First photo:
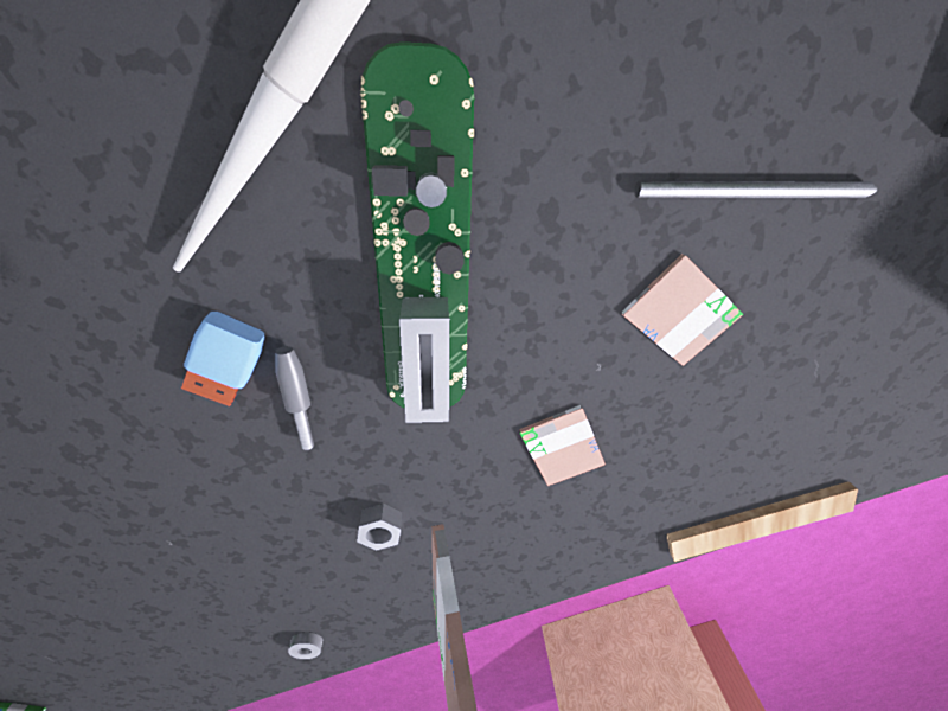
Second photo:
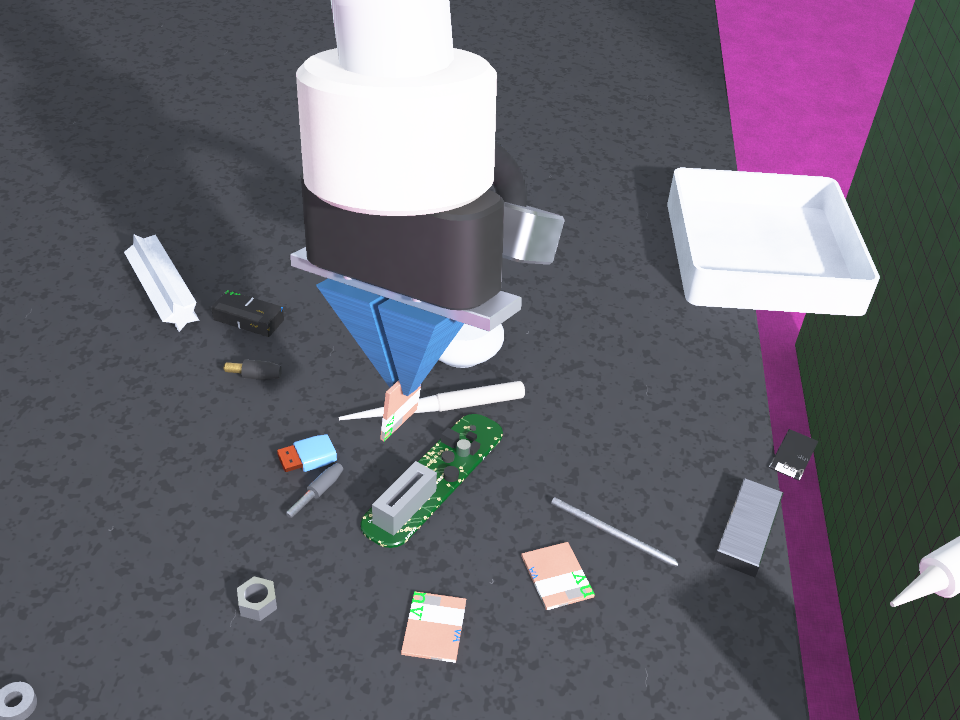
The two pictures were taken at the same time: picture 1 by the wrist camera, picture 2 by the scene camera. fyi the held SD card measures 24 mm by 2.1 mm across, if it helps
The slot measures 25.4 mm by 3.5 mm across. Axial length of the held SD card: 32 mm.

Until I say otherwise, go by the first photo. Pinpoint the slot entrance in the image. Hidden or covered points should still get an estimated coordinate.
x=426, y=374
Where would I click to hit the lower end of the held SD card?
x=437, y=564
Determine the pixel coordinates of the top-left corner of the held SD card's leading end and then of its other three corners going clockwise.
x=431, y=525, x=443, y=523, x=443, y=597, x=433, y=599
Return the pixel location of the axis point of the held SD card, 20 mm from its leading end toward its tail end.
x=457, y=690
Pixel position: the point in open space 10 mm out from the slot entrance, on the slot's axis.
x=425, y=395
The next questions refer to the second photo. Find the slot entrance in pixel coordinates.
x=405, y=488
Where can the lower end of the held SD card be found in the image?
x=398, y=424
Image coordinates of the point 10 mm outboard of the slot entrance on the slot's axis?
x=405, y=474
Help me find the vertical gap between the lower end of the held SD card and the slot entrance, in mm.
52 mm
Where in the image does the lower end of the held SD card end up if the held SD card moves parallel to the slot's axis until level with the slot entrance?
x=399, y=501
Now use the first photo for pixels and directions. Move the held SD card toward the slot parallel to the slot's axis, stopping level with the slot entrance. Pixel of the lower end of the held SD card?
x=435, y=396
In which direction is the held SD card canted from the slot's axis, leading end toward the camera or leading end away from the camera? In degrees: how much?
toward, 1 deg
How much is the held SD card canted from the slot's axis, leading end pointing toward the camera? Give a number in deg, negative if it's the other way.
1
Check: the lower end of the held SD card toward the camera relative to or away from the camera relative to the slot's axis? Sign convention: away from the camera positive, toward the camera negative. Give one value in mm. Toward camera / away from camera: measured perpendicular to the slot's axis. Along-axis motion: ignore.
8
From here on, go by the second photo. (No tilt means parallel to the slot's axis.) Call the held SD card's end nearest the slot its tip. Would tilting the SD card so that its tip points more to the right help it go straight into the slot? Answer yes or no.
yes
